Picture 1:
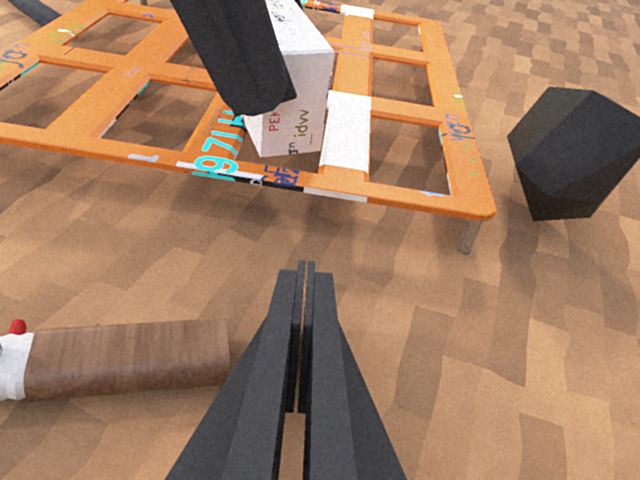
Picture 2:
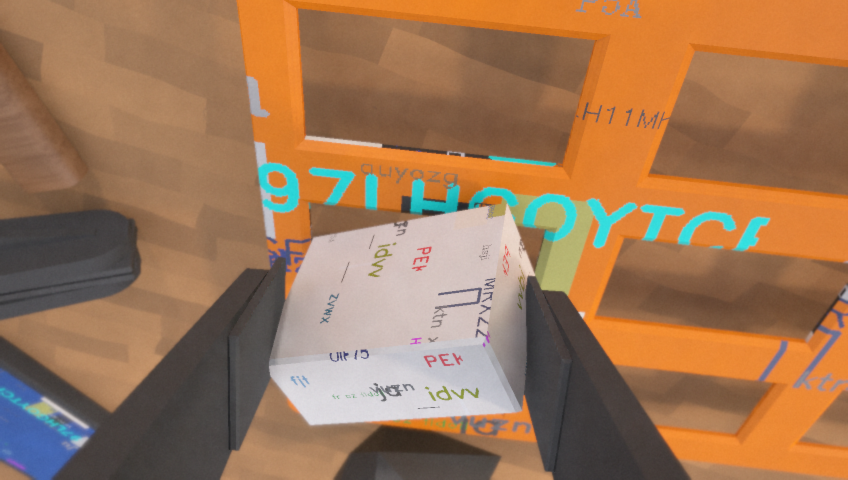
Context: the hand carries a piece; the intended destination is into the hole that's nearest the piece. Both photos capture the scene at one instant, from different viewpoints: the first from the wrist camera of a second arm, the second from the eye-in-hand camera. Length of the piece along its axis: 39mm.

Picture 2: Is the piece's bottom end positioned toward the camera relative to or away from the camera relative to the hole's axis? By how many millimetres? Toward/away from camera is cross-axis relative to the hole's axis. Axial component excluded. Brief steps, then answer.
Picture 2: leading end at (423, 253), hole at (422, 263)
Picture 1: leading end at (271, 119), hole at (286, 128)
Let g be the gap along the axis, d the offset away from picture 2's camera, and s the offset to the right in picture 2
s ≈ -0.1 mm
In picture 2 it looks -2.4 mm out along the axis: 0.72 g + 0.69 d = -2.4
In picture 1 it looks -6.0 mm across the axis (right is positive): 0.99 d + 0.11 s = -6.0
Solving: g = 2.5 mm, d = -6.0 mm
Answer: toward, 6.0 mm
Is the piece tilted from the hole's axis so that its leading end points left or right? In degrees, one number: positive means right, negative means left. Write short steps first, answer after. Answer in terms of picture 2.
Leading end at (423, 253)
30 mm back along its center line: (396, 354)
If it were straight, that would be at (409, 357)
The difference has a component of 14.0 px left
At about 4.89 px/mm, that's 14.0 / 4.89 = 2.9 mm
Its tail end leans asin(2.9 / 30) = 6° that way, so its leading end points right
Answer: 6
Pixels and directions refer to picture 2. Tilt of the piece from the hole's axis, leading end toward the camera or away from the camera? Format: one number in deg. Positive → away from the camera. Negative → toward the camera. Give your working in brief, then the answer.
Leading end at (423, 253)
30 mm back along its center line: (396, 354)
If it were straight, that would be at (409, 357)
The difference has a component of 0.6 px toward the camera
At about 2.93 px/mm, that's 0.6 / 2.93 = 0.2 mm
Its tail end leans asin(0.2 / 30) = 0° that way
Answer: 0
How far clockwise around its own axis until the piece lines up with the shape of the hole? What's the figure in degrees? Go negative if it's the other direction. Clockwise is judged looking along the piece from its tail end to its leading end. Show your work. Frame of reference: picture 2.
Across its leading end, its midline runs from (338, 267) to (518, 238)
Matched to the hole, that would run from (328, 236) to (520, 271)
So it's rolled about 26° counterclockwise
Answer: 26
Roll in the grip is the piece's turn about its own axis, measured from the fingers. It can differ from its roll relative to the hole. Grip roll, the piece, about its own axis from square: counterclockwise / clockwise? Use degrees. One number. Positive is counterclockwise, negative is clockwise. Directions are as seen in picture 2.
26
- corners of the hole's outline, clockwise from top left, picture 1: (261, 93), (329, 104), (318, 171), (233, 157)
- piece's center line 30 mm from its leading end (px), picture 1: (276, 43)
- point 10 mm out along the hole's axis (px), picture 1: (289, 103)
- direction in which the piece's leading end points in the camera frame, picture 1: [-0.12, 0.72, 0.69]
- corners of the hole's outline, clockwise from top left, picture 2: (307, 206), (546, 232), (524, 315), (313, 290)
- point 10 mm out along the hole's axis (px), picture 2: (418, 294)
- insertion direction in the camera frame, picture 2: [0.09, -0.69, 0.72]
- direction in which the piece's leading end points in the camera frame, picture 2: [0.18, -0.67, 0.72]
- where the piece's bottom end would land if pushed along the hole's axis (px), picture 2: (424, 246)
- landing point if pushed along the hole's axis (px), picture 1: (271, 125)
